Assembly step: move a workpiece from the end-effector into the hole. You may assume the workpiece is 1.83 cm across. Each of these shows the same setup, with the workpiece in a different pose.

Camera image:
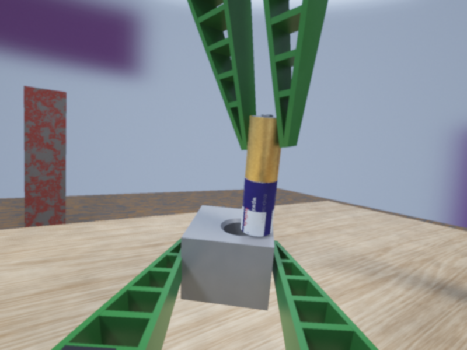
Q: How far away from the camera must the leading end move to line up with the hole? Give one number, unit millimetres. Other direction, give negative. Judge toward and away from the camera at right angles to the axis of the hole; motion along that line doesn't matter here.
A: 4
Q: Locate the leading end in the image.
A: [256, 229]
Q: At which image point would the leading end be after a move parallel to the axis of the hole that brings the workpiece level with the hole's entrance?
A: [256, 231]
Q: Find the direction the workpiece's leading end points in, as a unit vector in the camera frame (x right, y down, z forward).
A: [-0.06, 0.96, 0.26]

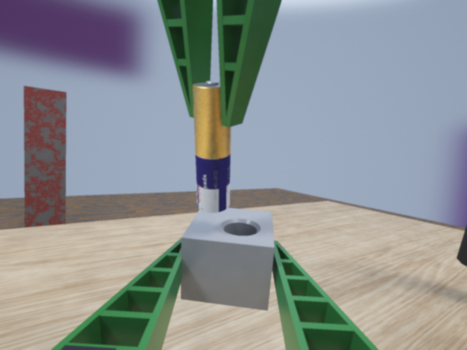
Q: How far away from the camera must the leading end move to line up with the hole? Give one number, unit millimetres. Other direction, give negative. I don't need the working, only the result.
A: 7
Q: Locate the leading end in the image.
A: [213, 204]
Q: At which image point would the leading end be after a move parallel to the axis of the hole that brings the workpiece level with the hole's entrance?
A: [212, 230]
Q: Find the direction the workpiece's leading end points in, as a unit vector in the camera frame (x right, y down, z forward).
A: [-0.02, 0.90, 0.44]

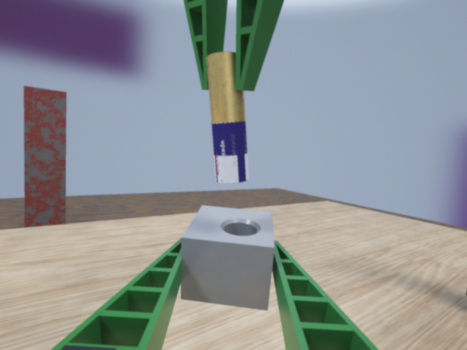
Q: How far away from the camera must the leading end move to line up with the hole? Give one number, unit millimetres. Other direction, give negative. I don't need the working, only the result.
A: 7
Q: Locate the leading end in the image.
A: [232, 180]
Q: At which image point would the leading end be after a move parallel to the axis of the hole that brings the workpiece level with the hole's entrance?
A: [229, 230]
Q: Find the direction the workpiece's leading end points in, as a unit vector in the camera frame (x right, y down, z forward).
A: [0.06, 0.98, 0.18]

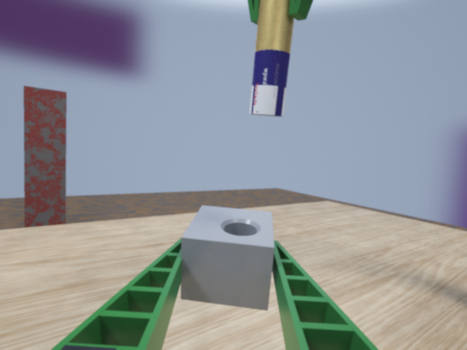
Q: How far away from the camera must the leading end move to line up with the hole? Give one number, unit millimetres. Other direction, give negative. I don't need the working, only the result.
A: -1
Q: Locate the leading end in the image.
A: [265, 115]
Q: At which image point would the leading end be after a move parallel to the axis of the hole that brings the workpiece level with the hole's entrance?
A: [256, 227]
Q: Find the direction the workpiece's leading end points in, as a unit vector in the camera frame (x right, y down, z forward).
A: [-0.08, 0.98, 0.20]

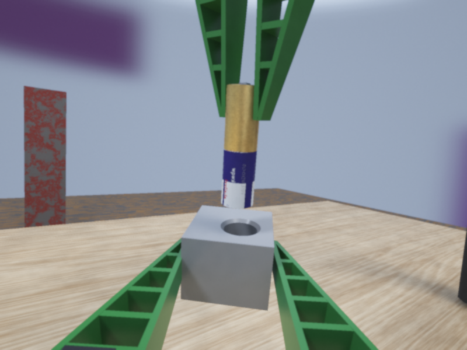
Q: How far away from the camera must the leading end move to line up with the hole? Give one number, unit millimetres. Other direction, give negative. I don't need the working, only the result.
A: 4
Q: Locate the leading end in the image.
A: [236, 203]
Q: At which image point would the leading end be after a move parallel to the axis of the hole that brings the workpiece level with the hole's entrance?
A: [235, 229]
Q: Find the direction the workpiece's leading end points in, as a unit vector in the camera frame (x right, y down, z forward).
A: [-0.05, 0.97, 0.25]

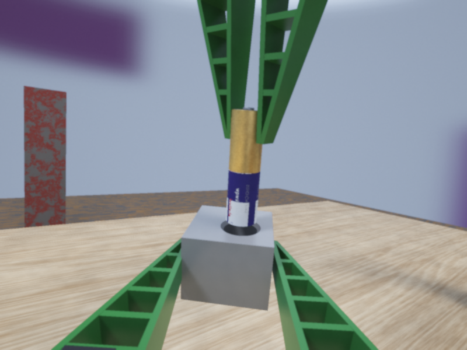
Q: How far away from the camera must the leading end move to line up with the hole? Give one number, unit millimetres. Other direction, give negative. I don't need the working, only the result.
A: 0
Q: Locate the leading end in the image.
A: [241, 220]
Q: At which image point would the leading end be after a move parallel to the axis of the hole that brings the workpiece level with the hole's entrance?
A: [240, 226]
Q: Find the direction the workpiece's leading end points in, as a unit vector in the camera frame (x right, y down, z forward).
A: [-0.05, 0.97, 0.25]

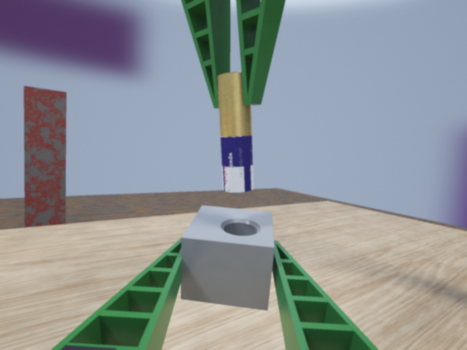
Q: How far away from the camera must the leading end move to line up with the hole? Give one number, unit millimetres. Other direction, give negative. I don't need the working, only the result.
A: -3
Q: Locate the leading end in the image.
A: [238, 189]
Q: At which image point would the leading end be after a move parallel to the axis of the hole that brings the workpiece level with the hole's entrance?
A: [236, 224]
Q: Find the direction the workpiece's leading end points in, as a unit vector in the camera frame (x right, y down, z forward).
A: [0.04, 0.99, 0.16]
